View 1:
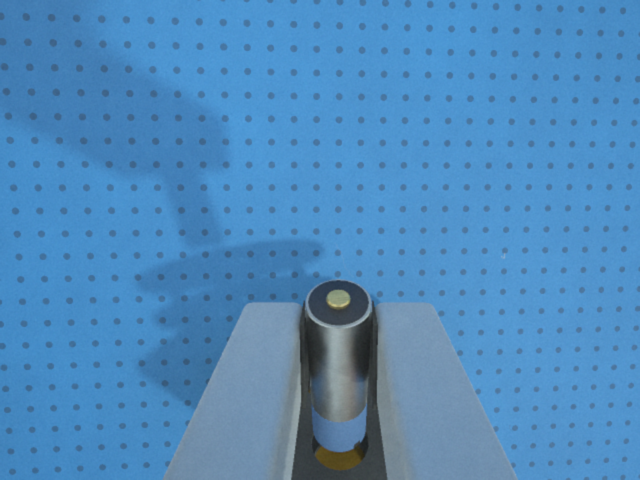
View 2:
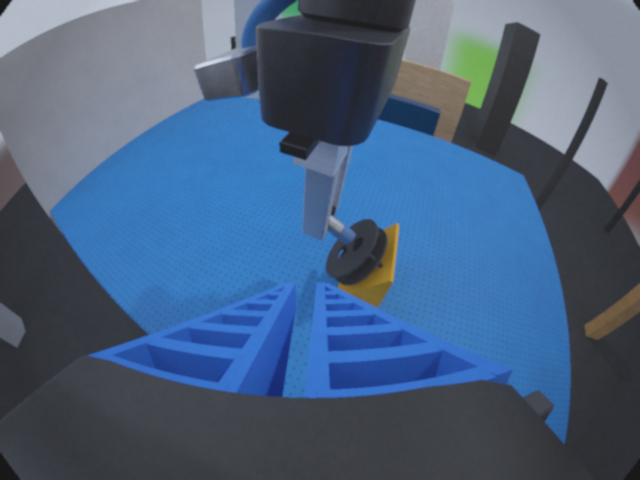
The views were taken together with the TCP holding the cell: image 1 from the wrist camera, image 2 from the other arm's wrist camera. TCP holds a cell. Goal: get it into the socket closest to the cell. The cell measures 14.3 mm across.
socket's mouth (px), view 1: (339, 441)
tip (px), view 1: (339, 427)
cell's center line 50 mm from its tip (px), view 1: (338, 301)
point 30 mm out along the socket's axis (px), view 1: (339, 388)
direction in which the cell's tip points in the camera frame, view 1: [0.03, 0.76, 0.65]
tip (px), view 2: (350, 238)
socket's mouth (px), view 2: (356, 244)
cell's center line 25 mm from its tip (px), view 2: (330, 223)
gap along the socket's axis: 9 mm
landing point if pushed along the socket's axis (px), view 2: (357, 244)
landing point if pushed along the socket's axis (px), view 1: (339, 442)
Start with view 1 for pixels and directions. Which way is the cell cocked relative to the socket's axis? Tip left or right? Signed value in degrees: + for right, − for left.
0
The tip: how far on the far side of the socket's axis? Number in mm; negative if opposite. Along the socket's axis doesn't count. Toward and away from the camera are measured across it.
0
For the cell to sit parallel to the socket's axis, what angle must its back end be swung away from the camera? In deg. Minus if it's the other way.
-5
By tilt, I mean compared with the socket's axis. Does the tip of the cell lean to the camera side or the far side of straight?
It leans to the camera side, by 5°.
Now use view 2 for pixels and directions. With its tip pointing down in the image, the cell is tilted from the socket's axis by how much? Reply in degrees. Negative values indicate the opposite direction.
-3
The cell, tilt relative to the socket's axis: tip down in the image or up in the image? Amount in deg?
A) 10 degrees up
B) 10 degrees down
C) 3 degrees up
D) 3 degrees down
C
